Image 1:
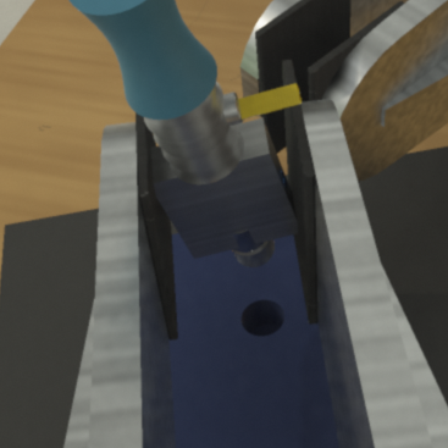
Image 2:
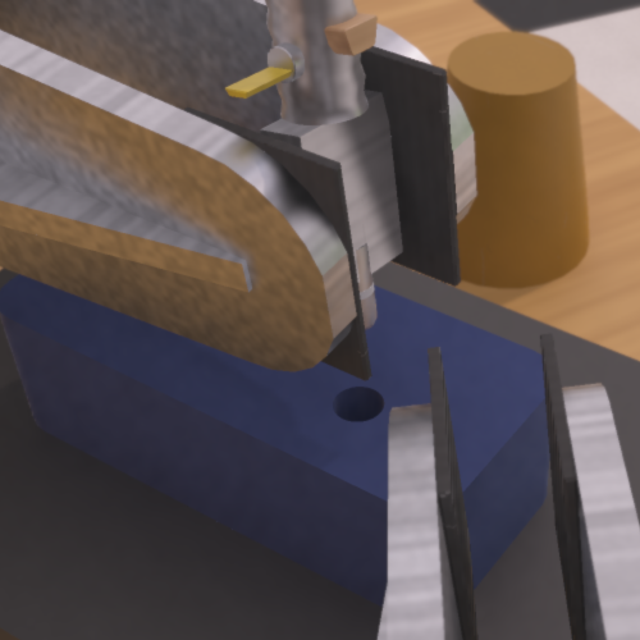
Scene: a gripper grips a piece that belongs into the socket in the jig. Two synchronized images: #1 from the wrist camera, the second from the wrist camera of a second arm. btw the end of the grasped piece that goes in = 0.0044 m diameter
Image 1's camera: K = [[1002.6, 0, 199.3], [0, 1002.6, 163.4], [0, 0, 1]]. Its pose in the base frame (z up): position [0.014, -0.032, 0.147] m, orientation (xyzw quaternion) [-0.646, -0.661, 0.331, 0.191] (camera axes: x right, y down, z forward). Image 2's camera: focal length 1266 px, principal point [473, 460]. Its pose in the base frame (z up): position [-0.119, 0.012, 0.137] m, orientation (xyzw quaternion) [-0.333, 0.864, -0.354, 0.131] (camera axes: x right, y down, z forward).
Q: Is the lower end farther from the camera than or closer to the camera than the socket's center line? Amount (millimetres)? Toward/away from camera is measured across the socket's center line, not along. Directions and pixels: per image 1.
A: 0.8 mm farther
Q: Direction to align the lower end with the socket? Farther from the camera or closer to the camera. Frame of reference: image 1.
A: Closer
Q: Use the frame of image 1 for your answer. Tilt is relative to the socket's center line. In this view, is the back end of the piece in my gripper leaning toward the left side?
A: Yes
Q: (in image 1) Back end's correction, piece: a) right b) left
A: a
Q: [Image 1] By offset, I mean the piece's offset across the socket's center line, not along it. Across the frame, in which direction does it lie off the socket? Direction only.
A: right
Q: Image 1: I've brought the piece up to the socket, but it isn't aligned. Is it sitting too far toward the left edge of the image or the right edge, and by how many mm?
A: The right edge, 0.8 mm
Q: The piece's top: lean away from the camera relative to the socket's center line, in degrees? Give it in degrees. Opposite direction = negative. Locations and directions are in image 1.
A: -9
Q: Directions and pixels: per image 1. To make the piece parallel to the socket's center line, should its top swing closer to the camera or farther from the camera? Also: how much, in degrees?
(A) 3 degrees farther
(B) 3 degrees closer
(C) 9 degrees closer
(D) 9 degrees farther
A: D
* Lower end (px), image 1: [255, 251]
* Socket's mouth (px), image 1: [262, 317]
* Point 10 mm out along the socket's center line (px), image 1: [250, 264]
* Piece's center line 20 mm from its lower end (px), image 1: [205, 149]
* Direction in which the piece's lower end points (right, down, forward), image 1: [0.28, 0.54, 0.80]
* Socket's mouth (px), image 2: [358, 404]
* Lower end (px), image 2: [353, 323]
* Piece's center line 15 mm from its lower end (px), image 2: [332, 164]
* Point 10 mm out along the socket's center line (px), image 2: [352, 323]
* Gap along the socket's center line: 11.0 mm
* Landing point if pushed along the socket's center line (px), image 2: [360, 411]
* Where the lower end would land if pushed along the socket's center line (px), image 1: [268, 310]
